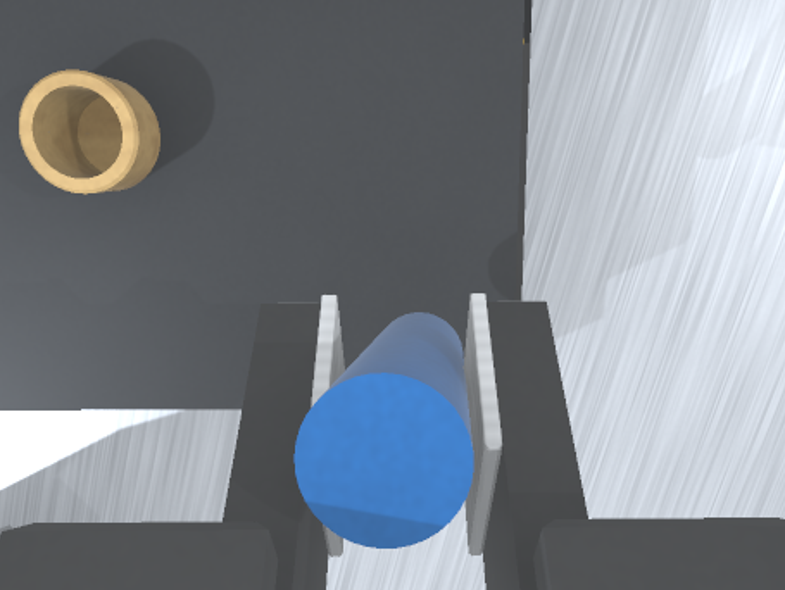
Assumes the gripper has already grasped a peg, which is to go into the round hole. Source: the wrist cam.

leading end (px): [419, 355]
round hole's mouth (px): [77, 132]
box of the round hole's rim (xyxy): [32, 85, 122, 178]
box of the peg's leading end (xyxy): [376, 312, 462, 398]
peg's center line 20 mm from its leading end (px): [408, 387]
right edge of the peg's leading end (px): [462, 356]
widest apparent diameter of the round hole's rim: 97 px
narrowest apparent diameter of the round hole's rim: 86 px
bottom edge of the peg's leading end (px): [418, 398]
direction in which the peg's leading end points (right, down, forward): [0.07, -0.10, 0.99]
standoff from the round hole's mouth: 6.5 mm
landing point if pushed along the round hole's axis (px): [418, 341]
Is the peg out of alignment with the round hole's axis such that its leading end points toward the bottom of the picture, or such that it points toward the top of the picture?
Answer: down
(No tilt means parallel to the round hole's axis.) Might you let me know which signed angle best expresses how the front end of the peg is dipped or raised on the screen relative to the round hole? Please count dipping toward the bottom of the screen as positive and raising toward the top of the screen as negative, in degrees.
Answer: +8°
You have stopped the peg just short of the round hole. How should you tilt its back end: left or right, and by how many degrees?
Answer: Right, 4°
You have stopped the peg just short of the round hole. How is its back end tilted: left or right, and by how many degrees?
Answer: Left, 4°
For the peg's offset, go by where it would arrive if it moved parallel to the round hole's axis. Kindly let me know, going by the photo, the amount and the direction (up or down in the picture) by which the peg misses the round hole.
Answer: Down, 25.3 mm
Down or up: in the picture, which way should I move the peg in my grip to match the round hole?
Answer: up
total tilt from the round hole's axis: 9°
